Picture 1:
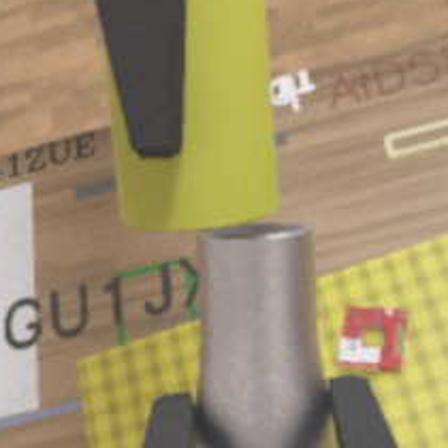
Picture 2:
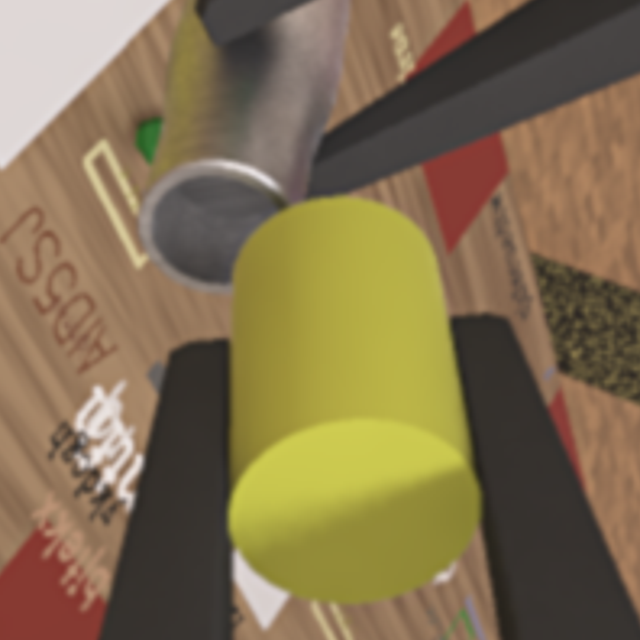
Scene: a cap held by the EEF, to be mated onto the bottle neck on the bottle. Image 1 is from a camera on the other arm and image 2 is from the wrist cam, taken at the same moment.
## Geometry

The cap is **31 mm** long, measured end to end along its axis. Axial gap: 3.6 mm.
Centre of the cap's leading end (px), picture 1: (200, 213)
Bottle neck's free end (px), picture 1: (255, 228)
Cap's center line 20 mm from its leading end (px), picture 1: (187, 61)
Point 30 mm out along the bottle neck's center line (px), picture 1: (247, 18)
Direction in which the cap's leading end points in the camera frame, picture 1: [0.07, 0.98, 0.19]
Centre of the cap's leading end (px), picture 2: (335, 281)
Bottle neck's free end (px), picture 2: (217, 231)
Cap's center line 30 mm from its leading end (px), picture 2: (354, 502)
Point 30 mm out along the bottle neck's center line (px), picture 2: (169, 441)
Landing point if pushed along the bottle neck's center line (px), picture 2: (338, 259)
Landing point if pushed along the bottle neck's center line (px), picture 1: (201, 240)

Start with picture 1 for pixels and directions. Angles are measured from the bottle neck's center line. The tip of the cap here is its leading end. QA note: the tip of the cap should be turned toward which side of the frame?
Left

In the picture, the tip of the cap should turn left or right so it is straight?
left

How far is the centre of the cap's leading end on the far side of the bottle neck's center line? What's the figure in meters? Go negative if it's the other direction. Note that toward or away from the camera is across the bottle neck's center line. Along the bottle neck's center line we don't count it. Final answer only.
-0.0104

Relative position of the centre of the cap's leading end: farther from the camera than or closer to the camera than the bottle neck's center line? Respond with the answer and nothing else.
Closer

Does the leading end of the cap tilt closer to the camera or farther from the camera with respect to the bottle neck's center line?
Farther

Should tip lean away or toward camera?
toward

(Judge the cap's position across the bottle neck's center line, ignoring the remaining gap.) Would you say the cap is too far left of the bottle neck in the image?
Yes

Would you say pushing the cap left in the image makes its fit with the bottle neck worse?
Yes

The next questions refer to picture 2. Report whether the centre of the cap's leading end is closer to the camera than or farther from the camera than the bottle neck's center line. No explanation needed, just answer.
Farther

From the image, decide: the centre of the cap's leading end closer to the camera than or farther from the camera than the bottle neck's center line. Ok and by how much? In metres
Farther, 0.0011 m
